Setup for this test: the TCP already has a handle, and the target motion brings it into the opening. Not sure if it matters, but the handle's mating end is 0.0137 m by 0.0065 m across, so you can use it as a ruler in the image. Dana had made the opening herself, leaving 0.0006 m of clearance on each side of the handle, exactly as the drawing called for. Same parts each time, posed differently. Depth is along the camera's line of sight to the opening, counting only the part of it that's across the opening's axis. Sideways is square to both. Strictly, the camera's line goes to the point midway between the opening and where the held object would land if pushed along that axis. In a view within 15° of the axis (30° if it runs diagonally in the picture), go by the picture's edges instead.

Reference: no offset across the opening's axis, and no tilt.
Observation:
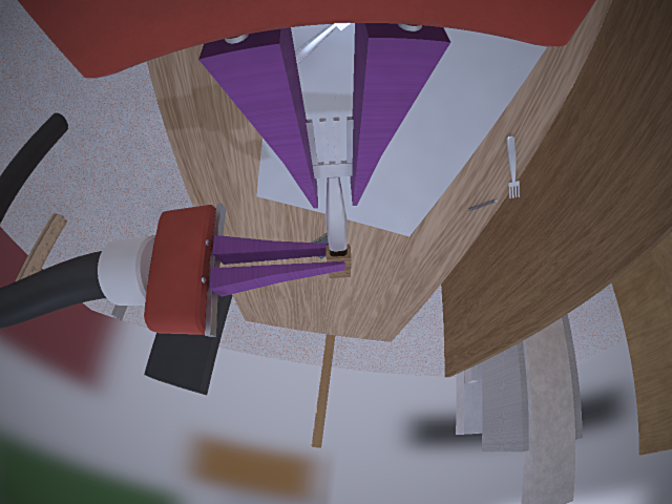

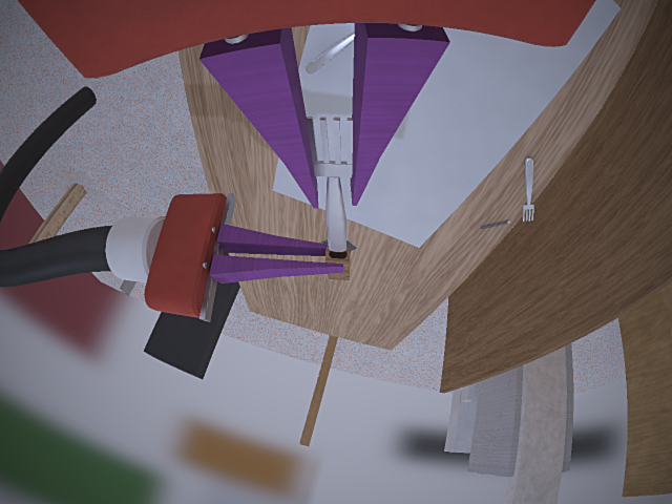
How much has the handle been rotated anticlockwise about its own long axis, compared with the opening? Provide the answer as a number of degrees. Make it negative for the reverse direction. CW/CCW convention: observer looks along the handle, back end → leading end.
0
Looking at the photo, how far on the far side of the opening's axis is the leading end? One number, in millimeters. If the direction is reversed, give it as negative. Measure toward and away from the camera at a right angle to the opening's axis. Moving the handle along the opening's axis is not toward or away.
0
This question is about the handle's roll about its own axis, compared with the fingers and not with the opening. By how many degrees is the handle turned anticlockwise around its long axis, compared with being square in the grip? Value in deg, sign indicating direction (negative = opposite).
-7
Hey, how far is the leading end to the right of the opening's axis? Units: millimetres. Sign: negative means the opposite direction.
0
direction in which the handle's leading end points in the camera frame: [0.03, 0.39, 0.92]

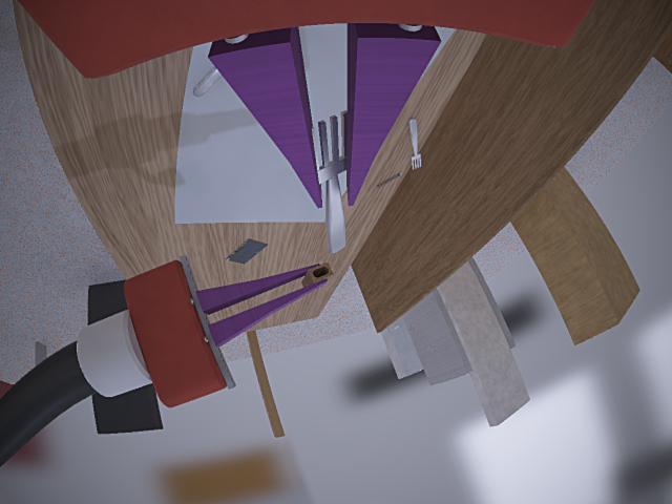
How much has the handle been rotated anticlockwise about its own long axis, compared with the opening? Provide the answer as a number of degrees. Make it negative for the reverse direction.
6
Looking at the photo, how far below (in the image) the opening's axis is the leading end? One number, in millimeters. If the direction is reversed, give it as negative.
-8
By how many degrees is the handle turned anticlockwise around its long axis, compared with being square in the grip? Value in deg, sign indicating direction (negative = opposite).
29
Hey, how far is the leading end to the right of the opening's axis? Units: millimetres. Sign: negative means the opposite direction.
6
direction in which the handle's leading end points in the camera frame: [0.03, 0.38, 0.92]

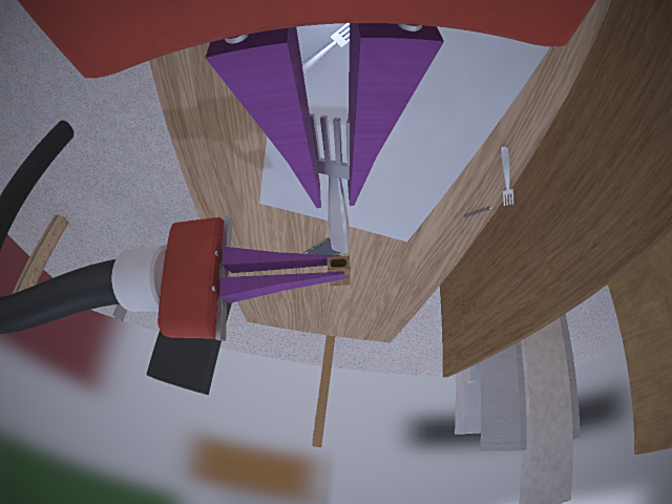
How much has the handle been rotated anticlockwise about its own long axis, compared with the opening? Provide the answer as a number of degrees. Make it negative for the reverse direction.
-21
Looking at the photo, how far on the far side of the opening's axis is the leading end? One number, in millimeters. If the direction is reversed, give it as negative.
0
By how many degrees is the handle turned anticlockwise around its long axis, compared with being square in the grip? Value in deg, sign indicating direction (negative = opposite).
-21
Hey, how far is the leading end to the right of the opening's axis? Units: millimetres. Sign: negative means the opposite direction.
2
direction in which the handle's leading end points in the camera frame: [0.04, 0.39, 0.92]

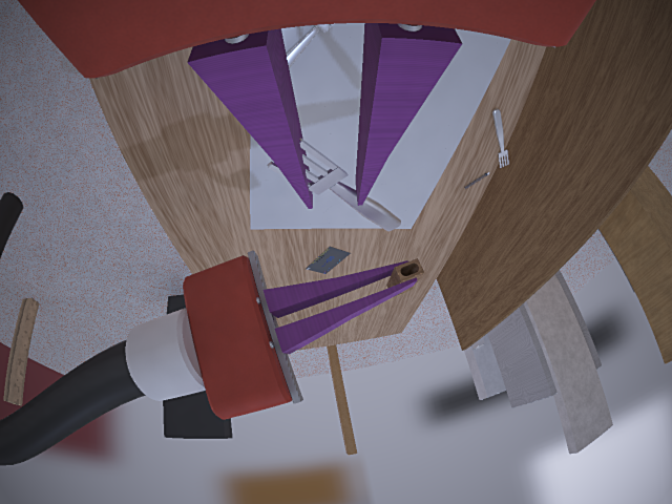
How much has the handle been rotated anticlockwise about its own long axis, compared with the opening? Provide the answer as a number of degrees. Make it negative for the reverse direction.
-1
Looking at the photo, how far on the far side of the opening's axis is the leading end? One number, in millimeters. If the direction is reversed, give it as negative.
25
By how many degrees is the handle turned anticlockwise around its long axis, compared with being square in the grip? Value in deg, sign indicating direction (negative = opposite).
18
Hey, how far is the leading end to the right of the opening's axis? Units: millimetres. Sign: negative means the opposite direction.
-23
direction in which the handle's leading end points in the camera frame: [0.51, 0.15, 0.85]

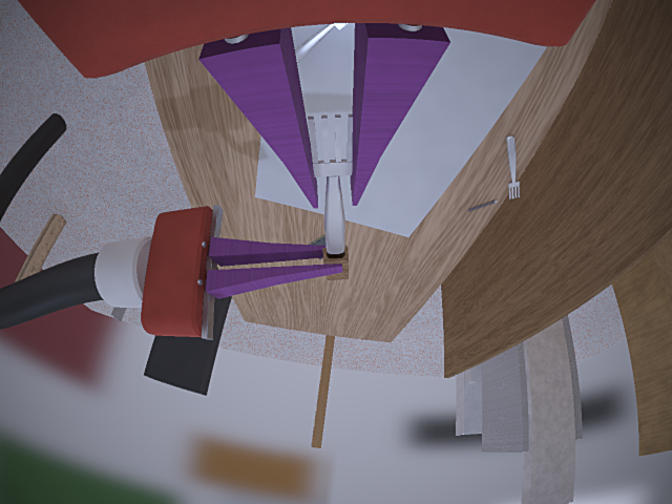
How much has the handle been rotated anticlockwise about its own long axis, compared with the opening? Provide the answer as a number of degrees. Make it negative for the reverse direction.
0
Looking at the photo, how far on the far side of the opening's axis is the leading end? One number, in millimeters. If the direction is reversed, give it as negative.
0
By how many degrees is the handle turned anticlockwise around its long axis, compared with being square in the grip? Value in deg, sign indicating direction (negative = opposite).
0
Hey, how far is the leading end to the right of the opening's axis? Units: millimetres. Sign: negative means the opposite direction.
0
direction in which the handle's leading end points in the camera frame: [0.01, 0.41, 0.91]

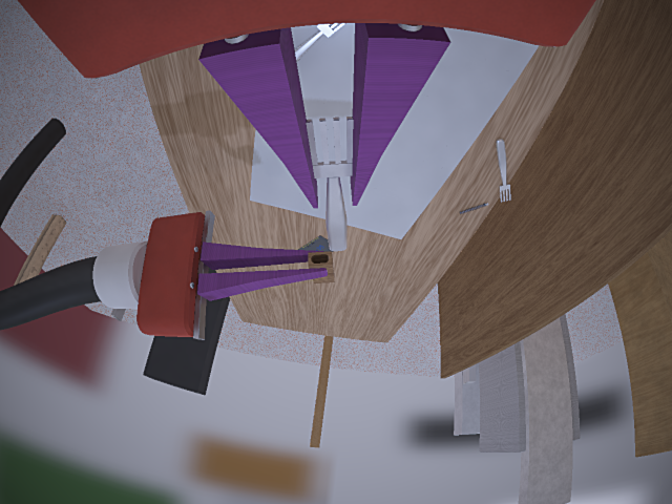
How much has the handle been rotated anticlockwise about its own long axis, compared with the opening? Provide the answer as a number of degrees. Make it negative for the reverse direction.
0
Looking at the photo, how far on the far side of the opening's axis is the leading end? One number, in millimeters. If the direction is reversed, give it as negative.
0
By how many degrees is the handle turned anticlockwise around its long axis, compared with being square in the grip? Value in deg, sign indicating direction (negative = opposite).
0
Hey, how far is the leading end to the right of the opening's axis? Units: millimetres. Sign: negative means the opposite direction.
15
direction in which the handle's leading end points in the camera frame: [0.03, 0.38, 0.92]

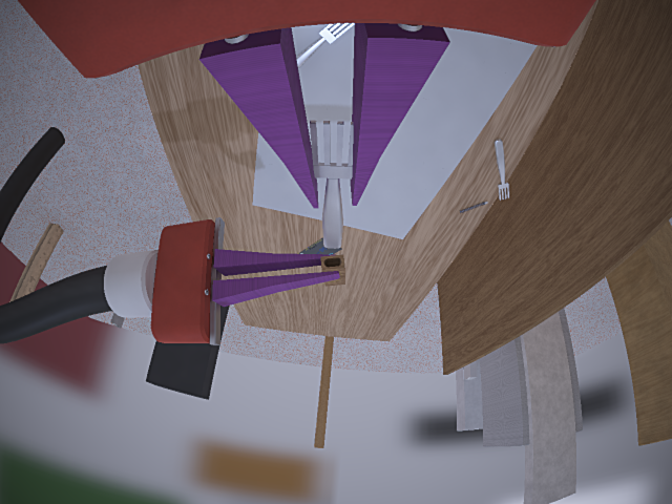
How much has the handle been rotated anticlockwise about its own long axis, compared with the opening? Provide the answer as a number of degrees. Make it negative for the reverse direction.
-7
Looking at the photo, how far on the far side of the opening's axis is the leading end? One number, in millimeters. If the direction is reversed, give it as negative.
5
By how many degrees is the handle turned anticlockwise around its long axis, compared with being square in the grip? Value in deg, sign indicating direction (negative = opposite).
-6
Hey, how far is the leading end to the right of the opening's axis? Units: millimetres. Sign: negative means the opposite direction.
1
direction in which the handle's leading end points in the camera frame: [-0.01, 0.35, 0.94]
